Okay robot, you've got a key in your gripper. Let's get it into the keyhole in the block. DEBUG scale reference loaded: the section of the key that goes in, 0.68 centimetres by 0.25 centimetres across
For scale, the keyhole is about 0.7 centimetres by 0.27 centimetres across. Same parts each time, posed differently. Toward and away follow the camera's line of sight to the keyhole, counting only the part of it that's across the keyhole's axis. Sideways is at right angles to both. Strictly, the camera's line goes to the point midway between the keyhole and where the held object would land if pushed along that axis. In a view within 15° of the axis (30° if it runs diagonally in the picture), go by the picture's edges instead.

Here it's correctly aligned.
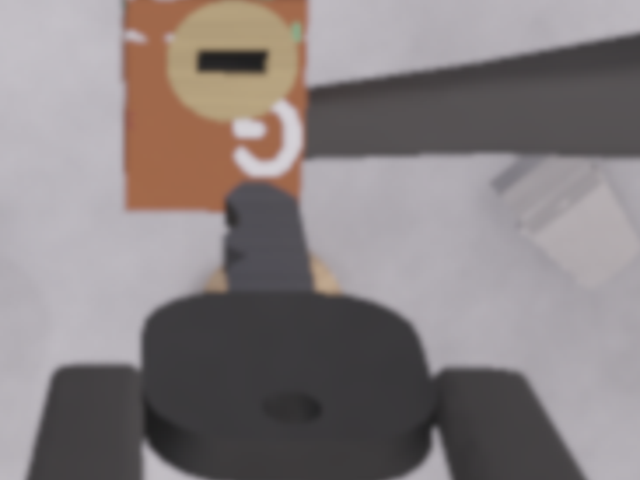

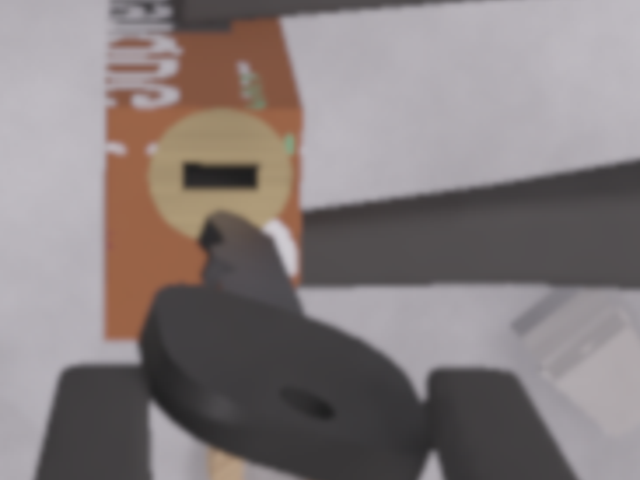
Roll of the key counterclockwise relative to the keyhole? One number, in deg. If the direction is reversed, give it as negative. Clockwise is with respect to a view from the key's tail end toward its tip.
-19

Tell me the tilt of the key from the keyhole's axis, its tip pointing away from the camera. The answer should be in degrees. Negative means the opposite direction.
0

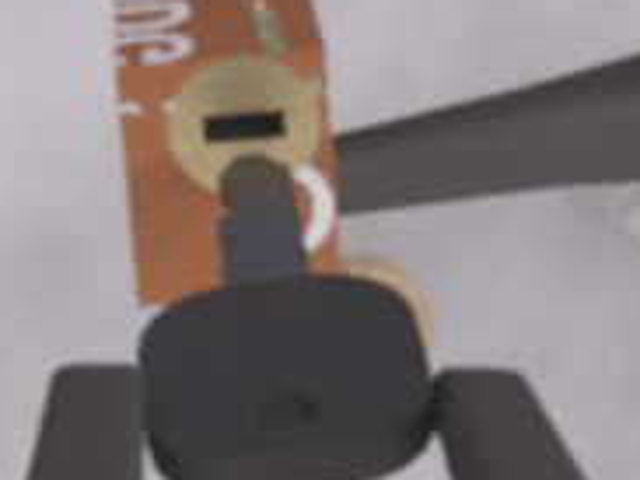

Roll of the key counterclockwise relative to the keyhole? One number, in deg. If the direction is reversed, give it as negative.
4

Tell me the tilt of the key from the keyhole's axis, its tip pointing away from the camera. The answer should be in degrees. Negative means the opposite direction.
-5

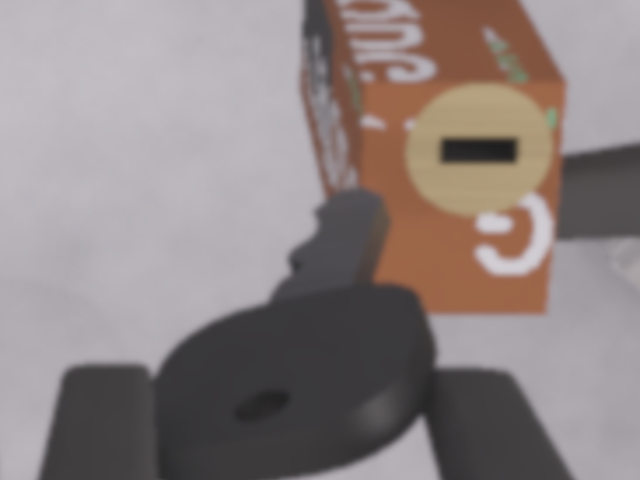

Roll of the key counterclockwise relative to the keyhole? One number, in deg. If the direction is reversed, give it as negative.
22

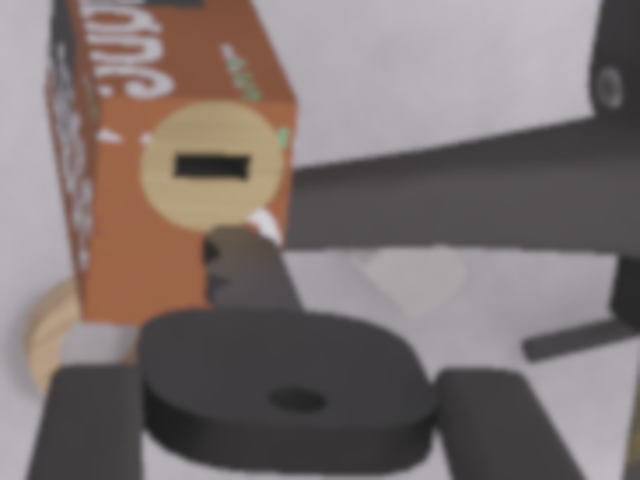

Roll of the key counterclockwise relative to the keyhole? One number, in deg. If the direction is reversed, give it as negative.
0

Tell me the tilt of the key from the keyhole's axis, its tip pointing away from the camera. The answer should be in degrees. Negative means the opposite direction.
8
